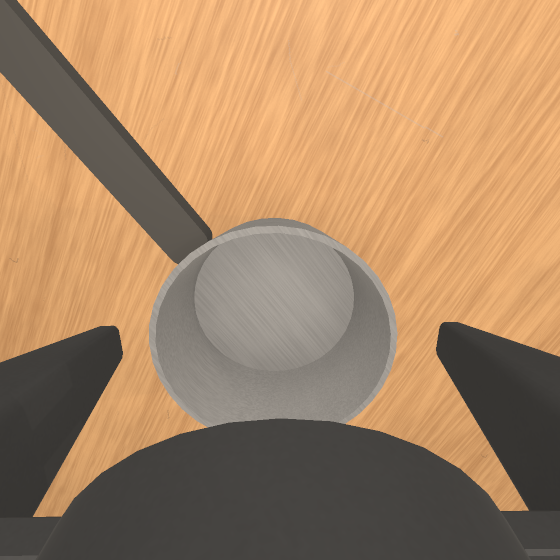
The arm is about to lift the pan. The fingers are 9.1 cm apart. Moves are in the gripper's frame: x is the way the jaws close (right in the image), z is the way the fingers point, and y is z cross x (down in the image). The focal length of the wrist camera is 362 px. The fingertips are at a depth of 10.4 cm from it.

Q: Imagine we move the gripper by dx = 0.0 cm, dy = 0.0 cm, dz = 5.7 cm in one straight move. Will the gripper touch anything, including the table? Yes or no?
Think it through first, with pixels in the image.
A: Path of the gripper's tip: [279, 339] to [278, 273]
Height above the table: 14.2 cm to 8.5 cm
Nothing is in the way.
Answer: No

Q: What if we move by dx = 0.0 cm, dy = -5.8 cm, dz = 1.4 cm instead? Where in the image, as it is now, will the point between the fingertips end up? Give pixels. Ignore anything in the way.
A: [277, 121]

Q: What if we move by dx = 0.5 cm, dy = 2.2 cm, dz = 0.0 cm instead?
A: [295, 403]
